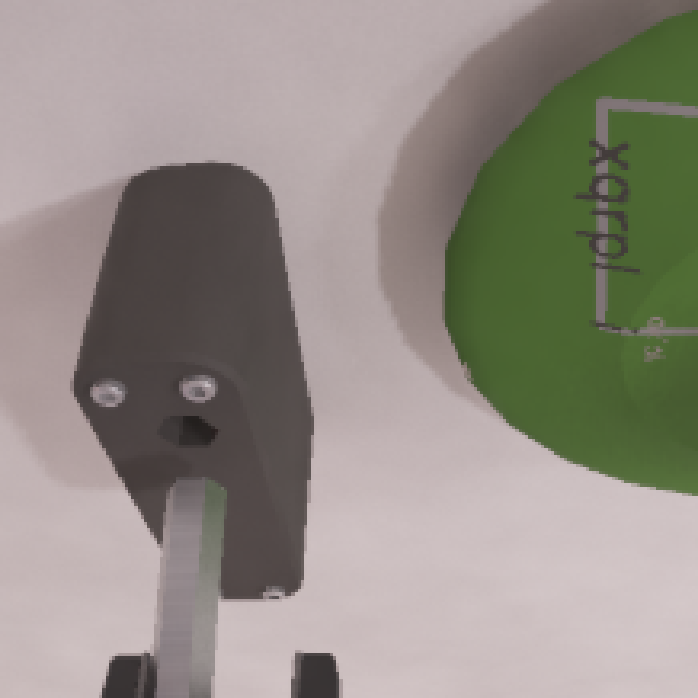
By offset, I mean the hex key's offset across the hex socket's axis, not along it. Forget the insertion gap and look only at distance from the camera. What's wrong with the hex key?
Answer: Too far from the camera.
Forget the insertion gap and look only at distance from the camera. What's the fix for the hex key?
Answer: Move it toward the camera.
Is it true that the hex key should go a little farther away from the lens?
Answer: No
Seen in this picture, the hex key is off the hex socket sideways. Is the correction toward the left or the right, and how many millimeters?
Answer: Toward the left, 2.3 mm
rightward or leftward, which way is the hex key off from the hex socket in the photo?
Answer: rightward
